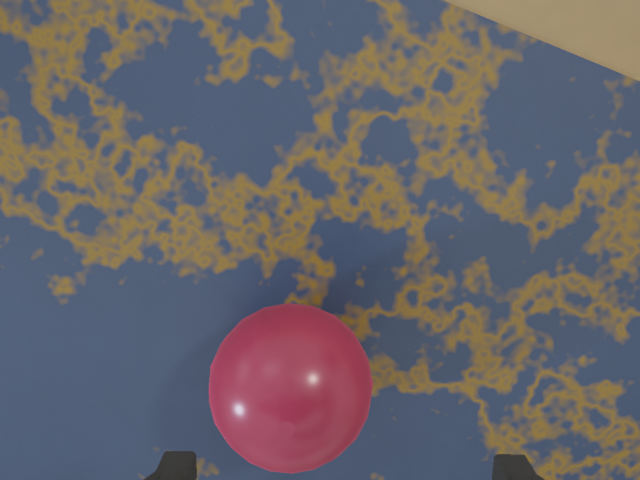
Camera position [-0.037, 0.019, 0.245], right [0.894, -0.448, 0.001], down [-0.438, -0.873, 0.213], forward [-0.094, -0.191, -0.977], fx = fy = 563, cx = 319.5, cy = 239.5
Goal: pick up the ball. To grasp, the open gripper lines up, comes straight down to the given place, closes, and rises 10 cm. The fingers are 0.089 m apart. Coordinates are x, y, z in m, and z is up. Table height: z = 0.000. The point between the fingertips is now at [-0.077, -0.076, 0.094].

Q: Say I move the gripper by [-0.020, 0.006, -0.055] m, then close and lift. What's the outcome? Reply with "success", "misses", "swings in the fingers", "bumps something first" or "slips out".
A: success

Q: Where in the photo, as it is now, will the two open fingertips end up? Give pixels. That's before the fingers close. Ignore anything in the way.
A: [174, 389] and [398, 391]

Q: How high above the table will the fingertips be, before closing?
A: 0.039 m
